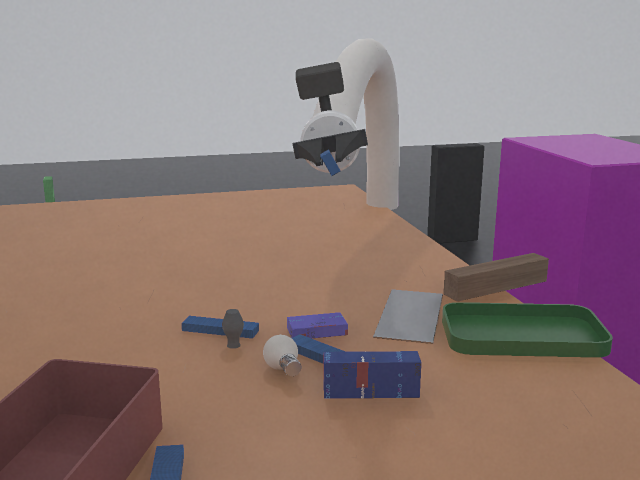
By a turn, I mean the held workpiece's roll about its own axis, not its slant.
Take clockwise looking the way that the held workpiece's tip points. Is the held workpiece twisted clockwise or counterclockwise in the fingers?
Clockwise

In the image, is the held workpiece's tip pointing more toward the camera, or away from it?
Toward
